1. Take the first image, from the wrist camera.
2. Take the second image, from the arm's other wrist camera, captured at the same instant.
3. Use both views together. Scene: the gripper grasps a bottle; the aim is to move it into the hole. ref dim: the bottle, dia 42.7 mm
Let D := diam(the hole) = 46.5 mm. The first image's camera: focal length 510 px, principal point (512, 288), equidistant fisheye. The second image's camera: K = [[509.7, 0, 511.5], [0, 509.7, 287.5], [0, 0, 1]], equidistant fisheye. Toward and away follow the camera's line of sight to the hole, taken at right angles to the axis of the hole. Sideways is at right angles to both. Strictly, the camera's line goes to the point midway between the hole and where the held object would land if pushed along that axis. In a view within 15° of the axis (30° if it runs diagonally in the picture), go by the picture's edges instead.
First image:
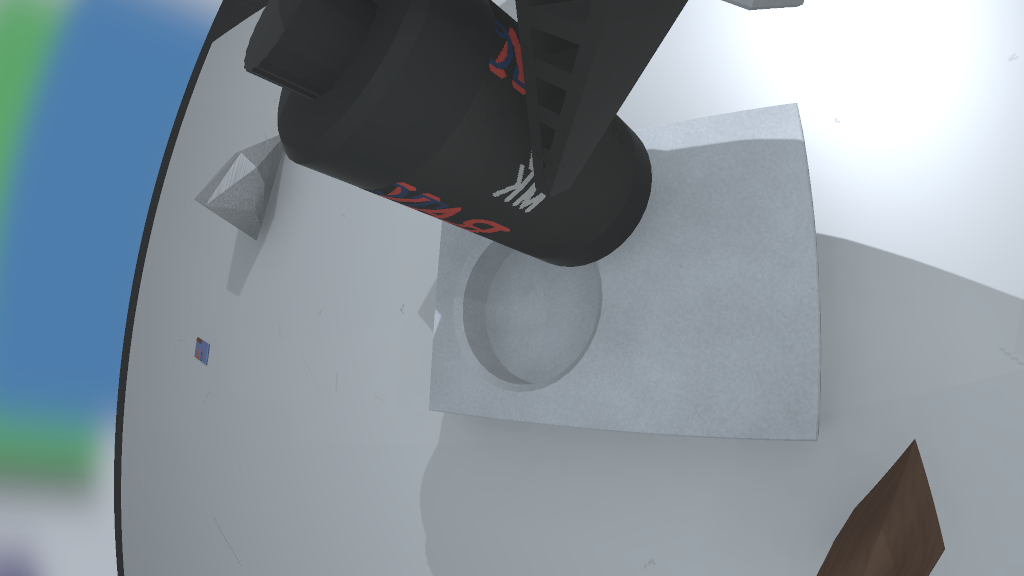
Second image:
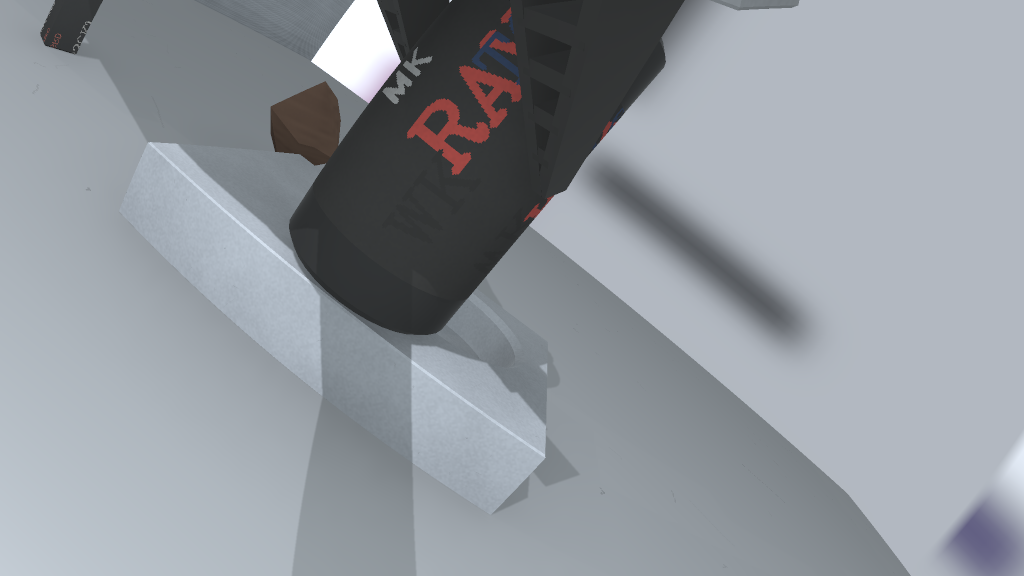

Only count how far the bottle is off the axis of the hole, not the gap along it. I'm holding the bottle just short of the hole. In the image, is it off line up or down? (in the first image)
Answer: up
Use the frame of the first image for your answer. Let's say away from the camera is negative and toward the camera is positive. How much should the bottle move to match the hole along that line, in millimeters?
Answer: -6 mm
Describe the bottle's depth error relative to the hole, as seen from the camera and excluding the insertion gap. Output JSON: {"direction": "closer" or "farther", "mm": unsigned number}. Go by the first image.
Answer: {"direction": "closer", "mm": 6}
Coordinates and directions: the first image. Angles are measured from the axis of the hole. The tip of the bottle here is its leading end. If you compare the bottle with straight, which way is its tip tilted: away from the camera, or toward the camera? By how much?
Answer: Toward the camera, 3 degrees
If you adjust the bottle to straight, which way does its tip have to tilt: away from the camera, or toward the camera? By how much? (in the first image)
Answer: Away from the camera, 3 degrees
